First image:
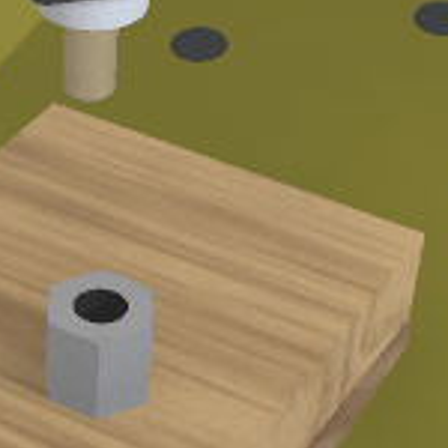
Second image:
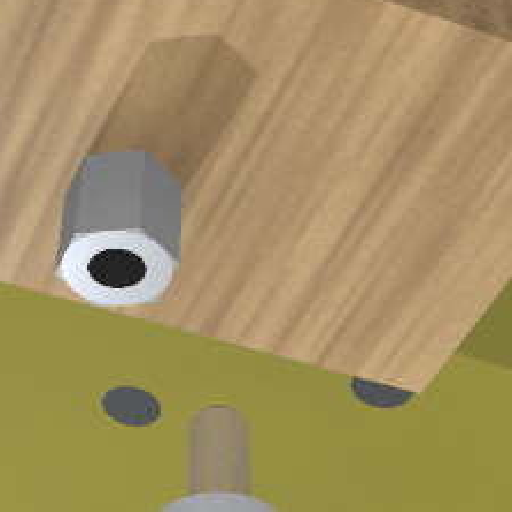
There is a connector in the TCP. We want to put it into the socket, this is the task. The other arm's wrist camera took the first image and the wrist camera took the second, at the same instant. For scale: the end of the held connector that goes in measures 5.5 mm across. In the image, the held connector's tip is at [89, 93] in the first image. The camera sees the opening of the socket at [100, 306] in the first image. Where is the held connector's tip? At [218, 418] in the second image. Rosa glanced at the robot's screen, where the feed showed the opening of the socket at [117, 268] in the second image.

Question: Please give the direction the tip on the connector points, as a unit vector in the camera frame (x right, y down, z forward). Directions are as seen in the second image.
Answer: [0.00, -0.56, 0.83]
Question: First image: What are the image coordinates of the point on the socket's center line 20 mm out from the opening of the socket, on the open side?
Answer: [107, 155]
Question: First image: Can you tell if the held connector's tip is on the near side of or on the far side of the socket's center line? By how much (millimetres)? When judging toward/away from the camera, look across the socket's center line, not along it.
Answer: 11.2 mm to the far side
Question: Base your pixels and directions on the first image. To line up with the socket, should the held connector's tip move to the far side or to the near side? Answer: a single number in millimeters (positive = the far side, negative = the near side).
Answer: -11.2
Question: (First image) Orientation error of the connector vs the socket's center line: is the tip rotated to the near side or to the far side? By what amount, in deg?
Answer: 0°
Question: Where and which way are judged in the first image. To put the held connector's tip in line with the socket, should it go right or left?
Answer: Right
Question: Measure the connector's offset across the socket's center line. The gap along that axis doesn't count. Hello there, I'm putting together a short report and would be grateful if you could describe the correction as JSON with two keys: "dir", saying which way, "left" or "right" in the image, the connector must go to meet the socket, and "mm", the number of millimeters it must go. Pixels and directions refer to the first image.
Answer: {"dir": "right", "mm": 2.3}
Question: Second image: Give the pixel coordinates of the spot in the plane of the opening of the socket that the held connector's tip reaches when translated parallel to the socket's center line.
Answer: [220, 244]
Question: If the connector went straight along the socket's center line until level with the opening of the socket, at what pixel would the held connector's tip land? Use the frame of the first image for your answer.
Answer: [83, 244]
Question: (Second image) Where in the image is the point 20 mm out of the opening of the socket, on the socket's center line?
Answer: [102, 439]
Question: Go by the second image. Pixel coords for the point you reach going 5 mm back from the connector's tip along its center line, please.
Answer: [218, 468]
